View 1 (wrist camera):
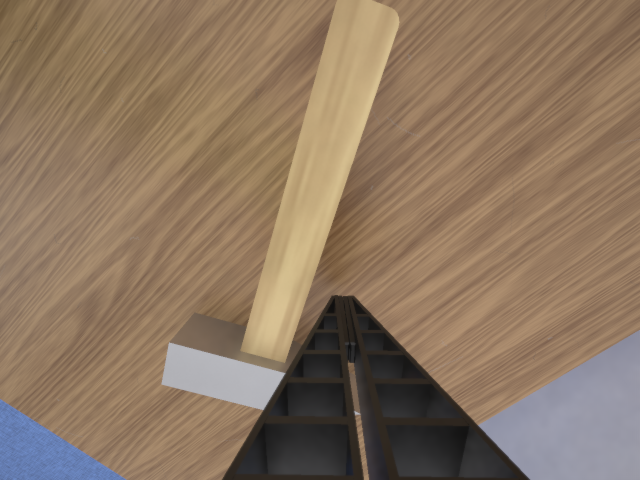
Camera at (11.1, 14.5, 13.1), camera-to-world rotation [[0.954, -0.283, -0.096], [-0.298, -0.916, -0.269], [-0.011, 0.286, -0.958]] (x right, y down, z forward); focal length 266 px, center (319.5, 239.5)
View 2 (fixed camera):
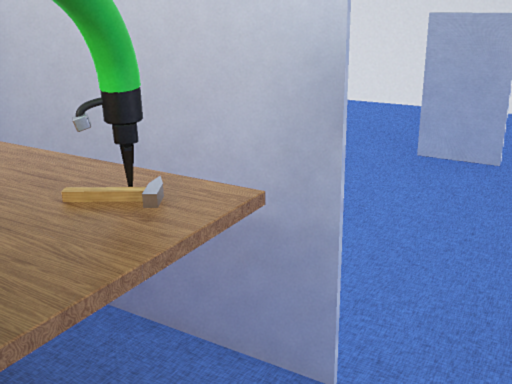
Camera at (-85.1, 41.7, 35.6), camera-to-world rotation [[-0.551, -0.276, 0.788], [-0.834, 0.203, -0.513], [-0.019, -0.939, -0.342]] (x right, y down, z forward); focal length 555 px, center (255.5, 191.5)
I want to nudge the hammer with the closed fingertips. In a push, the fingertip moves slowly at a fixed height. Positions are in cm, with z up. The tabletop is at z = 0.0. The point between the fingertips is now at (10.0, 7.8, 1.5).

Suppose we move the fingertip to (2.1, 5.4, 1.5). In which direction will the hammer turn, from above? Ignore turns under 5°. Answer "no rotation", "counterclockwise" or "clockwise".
counterclockwise

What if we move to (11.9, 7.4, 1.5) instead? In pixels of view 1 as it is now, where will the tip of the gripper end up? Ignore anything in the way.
(382, 301)

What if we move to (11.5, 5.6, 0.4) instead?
(377, 321)

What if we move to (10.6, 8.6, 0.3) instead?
(347, 276)

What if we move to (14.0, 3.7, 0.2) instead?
(428, 336)

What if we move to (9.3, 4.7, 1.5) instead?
(345, 357)

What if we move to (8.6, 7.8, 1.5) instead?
(314, 310)

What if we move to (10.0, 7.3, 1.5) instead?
(345, 313)
